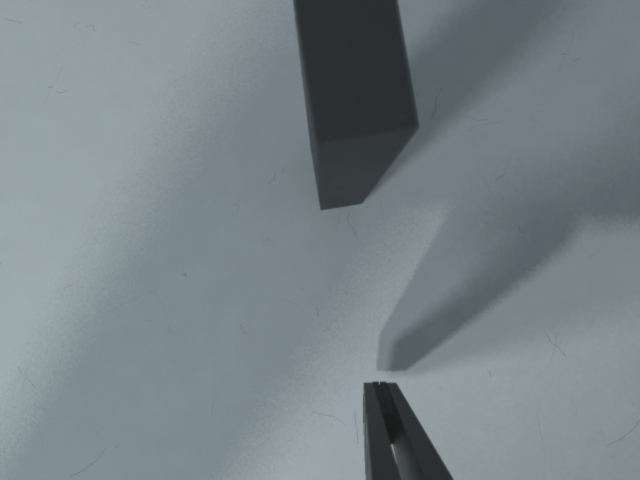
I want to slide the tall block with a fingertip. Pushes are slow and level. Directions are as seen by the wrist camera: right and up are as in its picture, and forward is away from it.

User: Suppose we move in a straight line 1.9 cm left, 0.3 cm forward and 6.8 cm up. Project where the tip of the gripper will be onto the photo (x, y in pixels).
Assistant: (322, 197)

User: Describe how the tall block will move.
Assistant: It slides, and turns clockwise by about 15° (seen from above).
